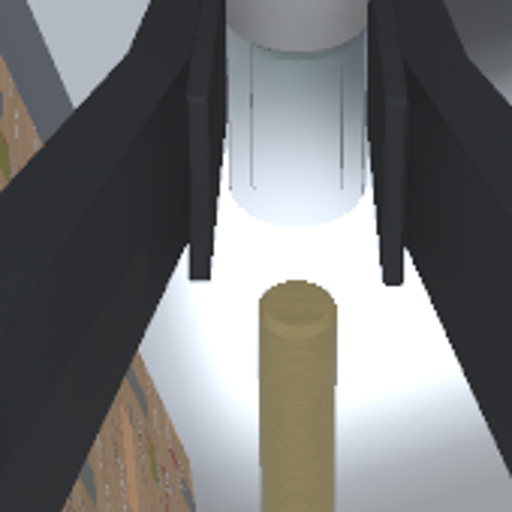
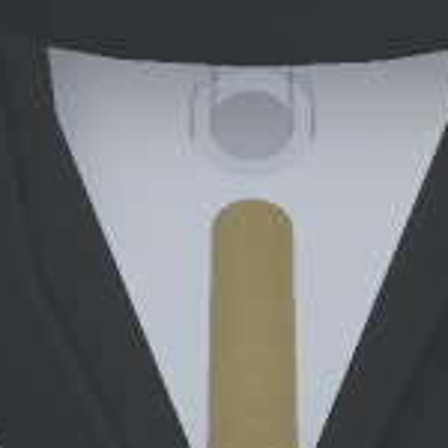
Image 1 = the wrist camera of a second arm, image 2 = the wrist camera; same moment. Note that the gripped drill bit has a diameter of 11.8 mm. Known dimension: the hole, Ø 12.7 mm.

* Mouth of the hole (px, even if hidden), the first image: [297, 181]
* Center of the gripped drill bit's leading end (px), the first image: [297, 302]
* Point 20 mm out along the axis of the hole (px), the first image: [297, 292]
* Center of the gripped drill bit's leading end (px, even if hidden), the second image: [252, 225]
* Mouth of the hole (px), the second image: [252, 126]
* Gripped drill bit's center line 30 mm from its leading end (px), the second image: [252, 381]
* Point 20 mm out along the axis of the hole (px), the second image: [252, 217]
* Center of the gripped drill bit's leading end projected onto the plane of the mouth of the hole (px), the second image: [252, 126]
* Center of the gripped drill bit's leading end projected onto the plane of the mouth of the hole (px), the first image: [296, 181]
